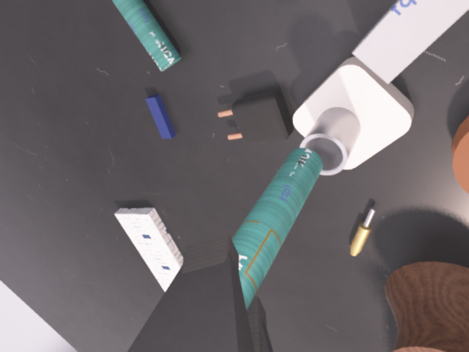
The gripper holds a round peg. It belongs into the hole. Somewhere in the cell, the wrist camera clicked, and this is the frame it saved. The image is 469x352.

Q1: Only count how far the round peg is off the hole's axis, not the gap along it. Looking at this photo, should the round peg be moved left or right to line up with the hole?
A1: It should be moved right.

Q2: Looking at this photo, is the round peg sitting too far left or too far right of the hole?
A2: It's sitting too far left.

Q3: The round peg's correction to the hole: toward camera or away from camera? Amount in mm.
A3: Away from camera, 5.1 mm.

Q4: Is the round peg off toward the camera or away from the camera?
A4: toward the camera
